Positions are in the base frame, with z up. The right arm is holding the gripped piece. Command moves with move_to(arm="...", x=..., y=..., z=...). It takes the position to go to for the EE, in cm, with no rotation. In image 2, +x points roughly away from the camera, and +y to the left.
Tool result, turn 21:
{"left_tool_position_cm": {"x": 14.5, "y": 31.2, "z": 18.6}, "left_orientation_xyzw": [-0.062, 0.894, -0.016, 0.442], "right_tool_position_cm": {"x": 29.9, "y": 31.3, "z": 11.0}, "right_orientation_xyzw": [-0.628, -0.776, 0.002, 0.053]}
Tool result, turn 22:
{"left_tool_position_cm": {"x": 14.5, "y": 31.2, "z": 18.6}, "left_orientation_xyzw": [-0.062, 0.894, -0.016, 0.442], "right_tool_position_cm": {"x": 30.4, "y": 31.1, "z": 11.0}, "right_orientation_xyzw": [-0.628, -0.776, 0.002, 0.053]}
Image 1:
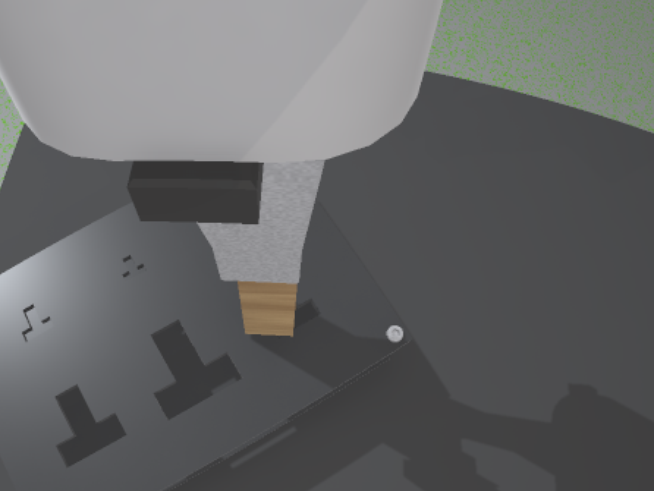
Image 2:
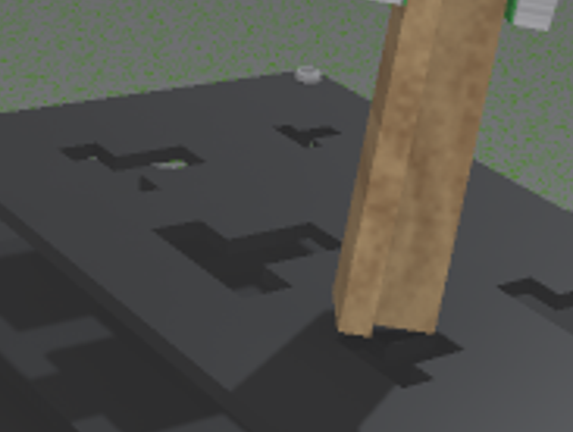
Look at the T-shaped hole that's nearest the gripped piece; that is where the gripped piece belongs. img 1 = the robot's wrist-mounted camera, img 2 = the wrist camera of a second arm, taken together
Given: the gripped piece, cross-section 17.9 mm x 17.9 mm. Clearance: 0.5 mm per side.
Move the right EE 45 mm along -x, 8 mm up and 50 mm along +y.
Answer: move_to(arm="right", x=25.9, y=36.1, z=11.8)
